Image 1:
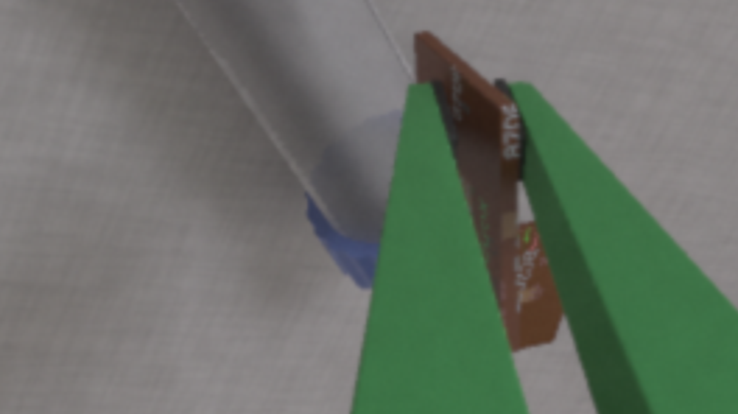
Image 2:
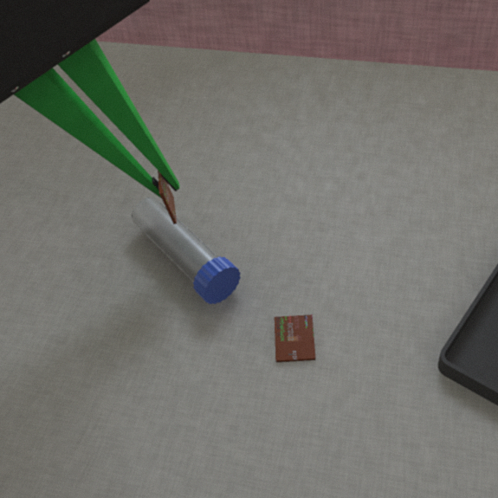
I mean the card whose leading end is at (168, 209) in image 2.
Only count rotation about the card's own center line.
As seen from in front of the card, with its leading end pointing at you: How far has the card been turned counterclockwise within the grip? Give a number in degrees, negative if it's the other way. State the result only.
-16

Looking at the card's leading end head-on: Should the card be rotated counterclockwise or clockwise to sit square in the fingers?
counterclockwise

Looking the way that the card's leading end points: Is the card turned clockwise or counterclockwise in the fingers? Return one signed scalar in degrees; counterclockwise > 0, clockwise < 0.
16

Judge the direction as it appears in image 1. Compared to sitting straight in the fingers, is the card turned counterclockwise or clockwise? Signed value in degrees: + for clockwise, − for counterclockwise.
-16

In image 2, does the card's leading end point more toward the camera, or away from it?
toward
